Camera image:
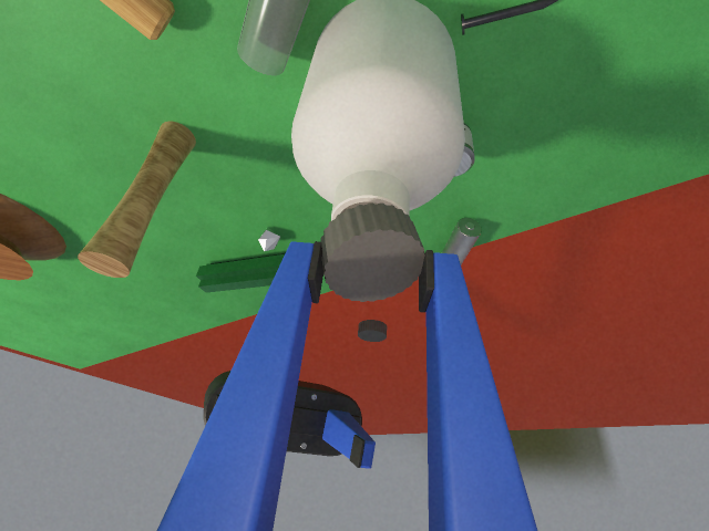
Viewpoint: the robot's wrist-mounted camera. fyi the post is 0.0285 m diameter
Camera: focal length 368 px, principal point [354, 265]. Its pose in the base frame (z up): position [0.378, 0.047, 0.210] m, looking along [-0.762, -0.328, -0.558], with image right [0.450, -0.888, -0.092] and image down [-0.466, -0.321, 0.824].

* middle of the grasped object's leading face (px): [368, 242]
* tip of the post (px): [369, 224]
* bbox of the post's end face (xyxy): [332, 197, 407, 247]
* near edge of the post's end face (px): [372, 197]
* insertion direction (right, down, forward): [0.09, -0.82, 0.56]
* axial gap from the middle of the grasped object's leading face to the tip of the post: 8 mm
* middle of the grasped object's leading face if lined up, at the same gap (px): [368, 241]
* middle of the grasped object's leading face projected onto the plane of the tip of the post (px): [369, 225]

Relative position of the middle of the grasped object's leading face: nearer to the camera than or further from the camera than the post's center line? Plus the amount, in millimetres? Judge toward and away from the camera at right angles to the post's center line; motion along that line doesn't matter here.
0 mm

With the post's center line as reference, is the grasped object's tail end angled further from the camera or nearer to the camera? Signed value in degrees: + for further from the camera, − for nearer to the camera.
-10

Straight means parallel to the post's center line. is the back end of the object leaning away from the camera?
no

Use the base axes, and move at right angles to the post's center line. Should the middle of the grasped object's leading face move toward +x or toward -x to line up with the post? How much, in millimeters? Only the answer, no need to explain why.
0 mm

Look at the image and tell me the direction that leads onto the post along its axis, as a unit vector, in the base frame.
[0.00, 0.00, -1.00]

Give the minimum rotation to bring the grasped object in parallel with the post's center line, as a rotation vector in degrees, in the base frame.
[-8, -15, 0]

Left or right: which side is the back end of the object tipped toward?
Right

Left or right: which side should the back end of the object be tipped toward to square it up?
Left
